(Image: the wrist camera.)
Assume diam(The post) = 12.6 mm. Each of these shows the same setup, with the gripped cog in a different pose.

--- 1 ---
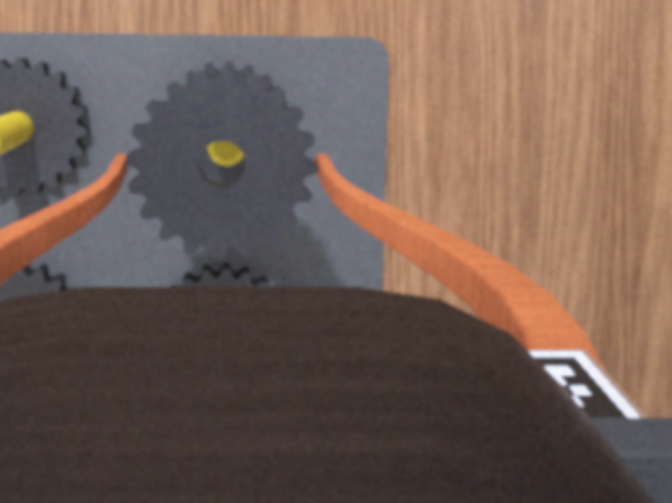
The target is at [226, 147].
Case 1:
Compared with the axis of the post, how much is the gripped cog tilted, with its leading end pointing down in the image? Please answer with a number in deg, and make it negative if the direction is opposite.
2
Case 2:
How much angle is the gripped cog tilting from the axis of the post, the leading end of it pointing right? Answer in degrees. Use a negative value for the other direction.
-1
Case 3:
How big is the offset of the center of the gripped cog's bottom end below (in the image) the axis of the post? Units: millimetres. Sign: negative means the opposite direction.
-0.1
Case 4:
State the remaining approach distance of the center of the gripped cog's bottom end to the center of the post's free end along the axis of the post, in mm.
Can't tell exactly from nearly end-on: probably 19 to 43 mm. A look from the side would settle it.

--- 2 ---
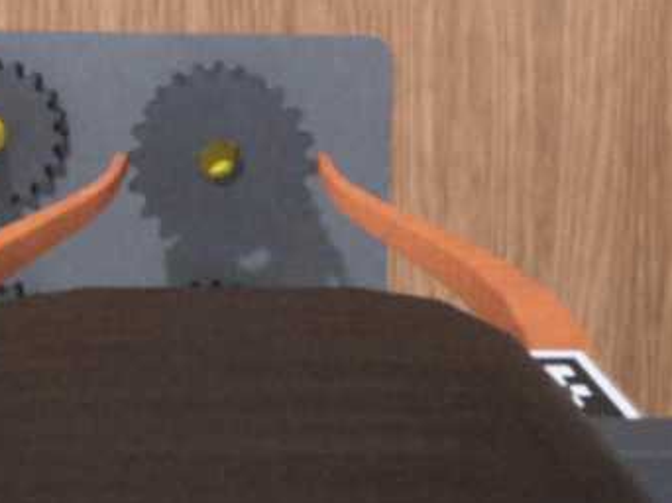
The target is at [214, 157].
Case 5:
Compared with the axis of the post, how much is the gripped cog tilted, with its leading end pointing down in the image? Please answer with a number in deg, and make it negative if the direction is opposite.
3
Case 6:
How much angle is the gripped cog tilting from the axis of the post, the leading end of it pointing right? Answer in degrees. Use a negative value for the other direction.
1
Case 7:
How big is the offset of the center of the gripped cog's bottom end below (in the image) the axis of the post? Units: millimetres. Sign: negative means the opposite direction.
0.4
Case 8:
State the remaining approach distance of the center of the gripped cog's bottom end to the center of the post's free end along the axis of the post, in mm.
Can't tell exactly from nearly end-on: probably 0 to 19 mm. A look from the side would settle it.

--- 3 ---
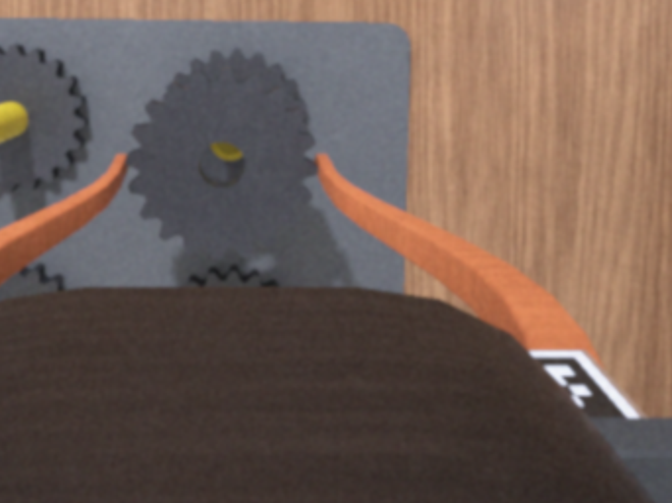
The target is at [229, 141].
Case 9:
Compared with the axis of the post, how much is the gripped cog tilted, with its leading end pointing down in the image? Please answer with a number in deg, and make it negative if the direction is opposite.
0
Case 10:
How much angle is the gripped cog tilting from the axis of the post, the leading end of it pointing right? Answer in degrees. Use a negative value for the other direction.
-2
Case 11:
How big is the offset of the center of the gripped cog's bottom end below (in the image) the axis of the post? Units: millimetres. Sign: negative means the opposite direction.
5.0
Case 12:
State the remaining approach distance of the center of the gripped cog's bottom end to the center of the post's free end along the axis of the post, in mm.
Can't tell exactly from nearly end-on: probably 1 to 22 mm. A look from the side would settle it.

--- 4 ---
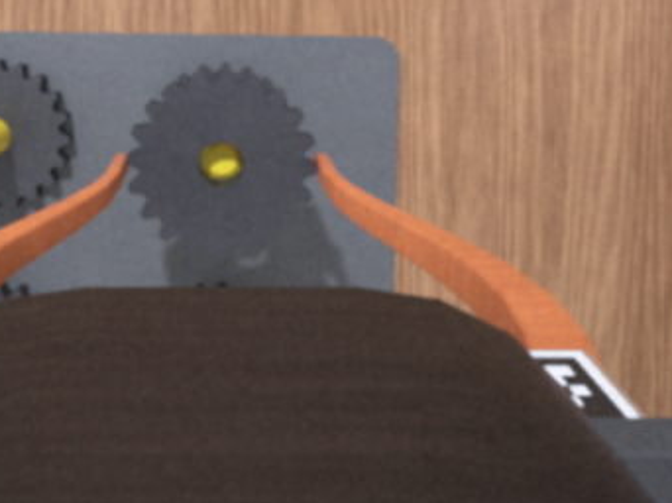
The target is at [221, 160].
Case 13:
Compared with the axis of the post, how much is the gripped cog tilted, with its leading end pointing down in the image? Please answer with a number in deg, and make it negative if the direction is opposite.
0
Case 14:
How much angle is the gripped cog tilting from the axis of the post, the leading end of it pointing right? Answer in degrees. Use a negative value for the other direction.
0
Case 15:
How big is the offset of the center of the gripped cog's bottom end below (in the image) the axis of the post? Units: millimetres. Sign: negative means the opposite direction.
0.0
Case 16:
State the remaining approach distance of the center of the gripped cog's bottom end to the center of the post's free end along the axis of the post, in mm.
Can't tell exactly from nearly end-on: probably 0 to 18 mm. A look from the side would settle it.

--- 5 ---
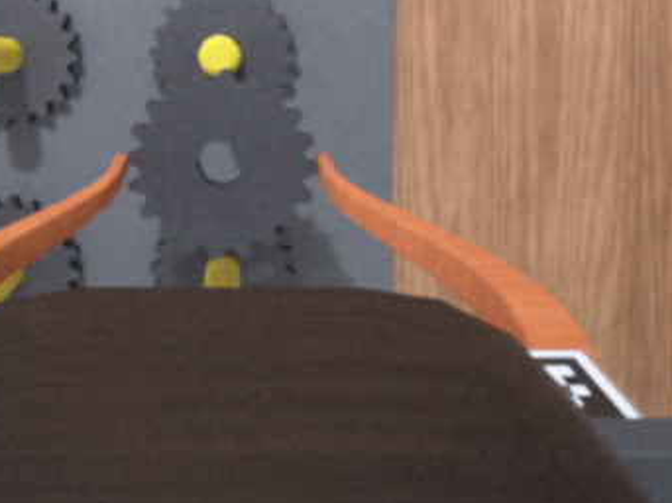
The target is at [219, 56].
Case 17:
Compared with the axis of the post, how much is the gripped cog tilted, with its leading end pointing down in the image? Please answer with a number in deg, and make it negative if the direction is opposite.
1
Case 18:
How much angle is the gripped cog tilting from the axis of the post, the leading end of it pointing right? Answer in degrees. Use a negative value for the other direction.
2
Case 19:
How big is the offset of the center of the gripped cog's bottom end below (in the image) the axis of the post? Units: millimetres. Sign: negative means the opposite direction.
30.7
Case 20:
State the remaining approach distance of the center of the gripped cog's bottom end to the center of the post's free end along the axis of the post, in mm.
Can't tell exactly from nearly end-on: probably 7 to 30 mm. A look from the side would settle it.

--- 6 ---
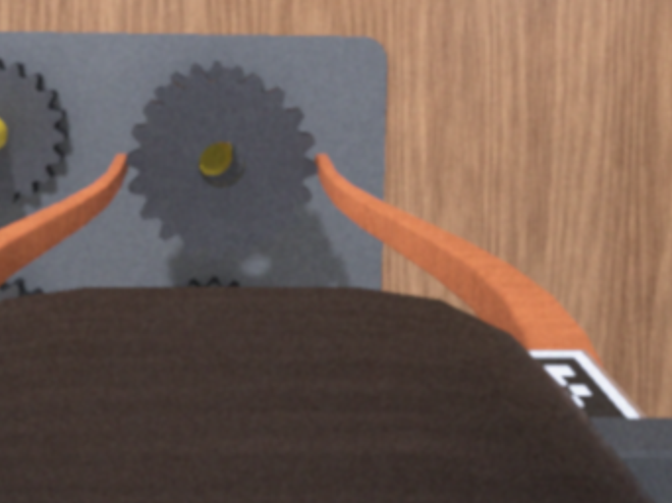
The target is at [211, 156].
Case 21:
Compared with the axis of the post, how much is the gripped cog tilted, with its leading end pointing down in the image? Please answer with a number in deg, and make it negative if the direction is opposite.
0
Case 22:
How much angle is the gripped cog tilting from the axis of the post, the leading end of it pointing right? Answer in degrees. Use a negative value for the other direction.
0
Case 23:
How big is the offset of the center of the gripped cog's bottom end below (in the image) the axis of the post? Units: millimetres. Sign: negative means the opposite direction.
0.1
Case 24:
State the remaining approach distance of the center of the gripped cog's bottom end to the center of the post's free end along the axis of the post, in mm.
Can't tell exactly from nearly end-on: probably 2 to 24 mm. A look from the side would settle it.

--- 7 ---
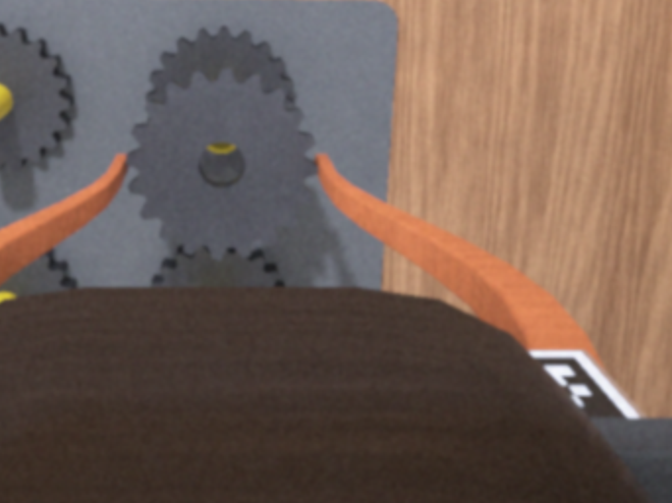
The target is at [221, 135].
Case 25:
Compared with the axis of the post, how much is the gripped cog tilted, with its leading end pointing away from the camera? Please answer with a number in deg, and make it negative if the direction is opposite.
8
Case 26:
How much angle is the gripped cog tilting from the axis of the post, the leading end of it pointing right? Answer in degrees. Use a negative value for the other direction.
0
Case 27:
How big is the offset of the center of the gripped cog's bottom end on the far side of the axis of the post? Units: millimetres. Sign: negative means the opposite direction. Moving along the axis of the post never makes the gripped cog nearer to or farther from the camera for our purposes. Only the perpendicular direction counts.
5.6
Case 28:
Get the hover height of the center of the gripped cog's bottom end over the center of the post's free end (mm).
6.1 mm

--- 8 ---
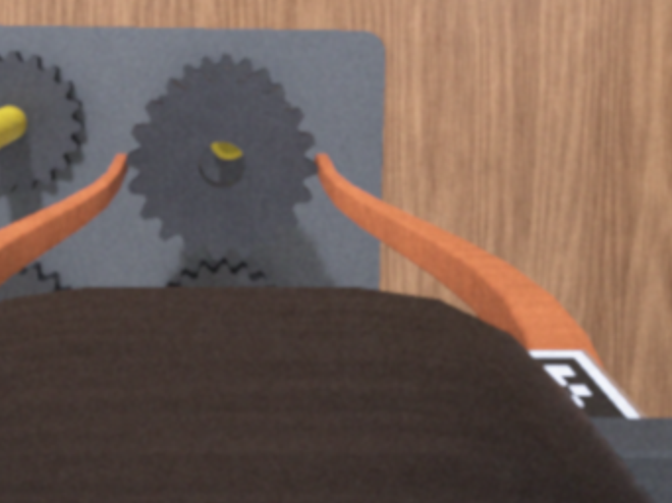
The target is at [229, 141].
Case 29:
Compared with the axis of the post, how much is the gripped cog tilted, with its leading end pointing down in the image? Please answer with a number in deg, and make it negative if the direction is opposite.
0
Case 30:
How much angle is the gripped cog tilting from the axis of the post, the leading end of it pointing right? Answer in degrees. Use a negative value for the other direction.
3
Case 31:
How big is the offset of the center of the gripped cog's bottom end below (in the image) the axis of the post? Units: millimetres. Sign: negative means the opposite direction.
2.5
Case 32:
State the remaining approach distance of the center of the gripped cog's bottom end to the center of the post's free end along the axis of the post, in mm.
Can't tell exactly from nearly end-on: probably 16 to 39 mm. A look from the side would settle it.
